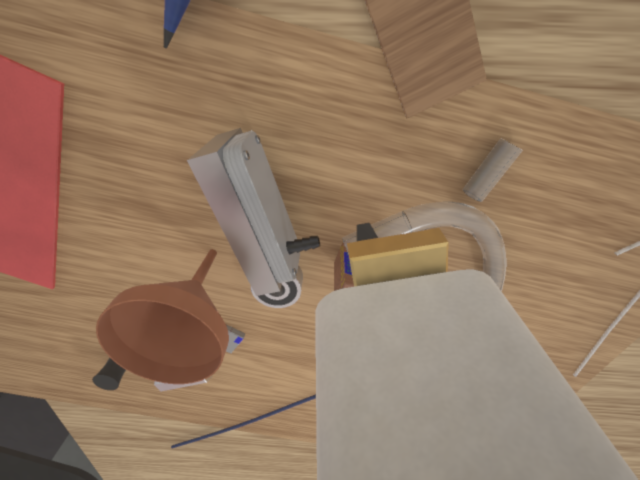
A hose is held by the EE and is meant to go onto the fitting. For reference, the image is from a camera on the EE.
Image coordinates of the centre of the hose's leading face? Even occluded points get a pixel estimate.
(346, 248)
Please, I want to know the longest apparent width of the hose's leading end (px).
25
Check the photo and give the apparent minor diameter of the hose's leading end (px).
2
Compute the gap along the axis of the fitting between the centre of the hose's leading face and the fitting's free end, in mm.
15.5
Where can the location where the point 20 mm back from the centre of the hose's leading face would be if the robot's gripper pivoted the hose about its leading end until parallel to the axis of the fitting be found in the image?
(386, 240)
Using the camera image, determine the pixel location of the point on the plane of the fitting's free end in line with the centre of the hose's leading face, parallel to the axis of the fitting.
(317, 255)
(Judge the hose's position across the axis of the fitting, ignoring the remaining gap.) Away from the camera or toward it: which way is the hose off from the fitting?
toward
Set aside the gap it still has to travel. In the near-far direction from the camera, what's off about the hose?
It's too near the camera.
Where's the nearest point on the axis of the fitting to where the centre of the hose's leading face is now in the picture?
(346, 235)
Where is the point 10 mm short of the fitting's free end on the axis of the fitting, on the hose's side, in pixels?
(336, 237)
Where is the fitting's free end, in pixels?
(318, 241)
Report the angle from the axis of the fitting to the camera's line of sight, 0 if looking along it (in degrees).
79
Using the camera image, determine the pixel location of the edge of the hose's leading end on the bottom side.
(352, 260)
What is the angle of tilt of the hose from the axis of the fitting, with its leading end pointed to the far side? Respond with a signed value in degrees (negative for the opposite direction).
-2
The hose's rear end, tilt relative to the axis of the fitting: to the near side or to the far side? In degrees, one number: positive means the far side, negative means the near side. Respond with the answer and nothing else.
2
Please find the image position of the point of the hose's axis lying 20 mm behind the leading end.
(383, 232)
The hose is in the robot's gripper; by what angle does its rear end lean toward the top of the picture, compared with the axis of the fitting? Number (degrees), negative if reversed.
12
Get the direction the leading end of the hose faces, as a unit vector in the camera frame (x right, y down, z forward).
[-0.91, 0.40, 0.13]
